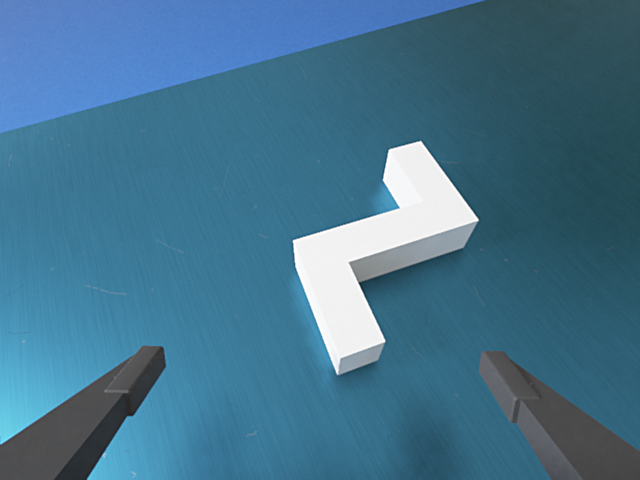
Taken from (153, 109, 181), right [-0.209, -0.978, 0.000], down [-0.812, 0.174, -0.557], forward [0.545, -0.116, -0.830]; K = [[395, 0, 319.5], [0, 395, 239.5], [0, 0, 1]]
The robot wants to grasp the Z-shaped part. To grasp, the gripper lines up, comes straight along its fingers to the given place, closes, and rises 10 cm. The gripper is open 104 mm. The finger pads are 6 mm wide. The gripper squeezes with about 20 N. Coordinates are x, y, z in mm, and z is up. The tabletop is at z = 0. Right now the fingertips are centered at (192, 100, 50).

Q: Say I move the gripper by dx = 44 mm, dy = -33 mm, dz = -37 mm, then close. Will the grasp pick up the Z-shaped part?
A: Yes

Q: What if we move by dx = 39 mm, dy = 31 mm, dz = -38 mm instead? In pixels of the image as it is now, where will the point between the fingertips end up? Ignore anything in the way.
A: (236, 314)

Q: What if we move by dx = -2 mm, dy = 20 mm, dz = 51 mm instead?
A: (235, 316)

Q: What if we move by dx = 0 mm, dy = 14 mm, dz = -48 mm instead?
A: (289, 400)

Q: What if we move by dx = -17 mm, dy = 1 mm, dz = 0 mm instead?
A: (332, 413)
